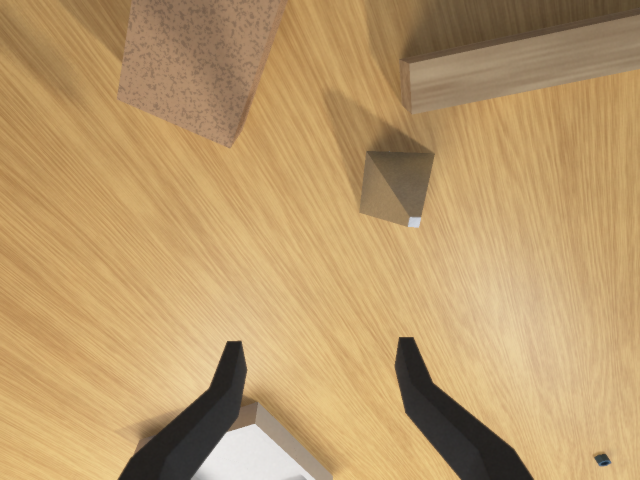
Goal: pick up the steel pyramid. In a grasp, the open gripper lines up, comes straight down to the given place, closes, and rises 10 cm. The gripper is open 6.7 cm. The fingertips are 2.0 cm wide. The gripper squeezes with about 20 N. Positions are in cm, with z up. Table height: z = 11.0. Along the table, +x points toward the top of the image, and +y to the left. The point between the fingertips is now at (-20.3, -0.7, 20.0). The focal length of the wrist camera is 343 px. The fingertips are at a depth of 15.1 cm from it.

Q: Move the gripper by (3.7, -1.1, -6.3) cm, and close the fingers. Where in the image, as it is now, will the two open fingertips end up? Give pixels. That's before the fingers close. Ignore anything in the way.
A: (276, 213) and (400, 211)

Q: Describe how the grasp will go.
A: A finger hits the steel pyramid on the way in.
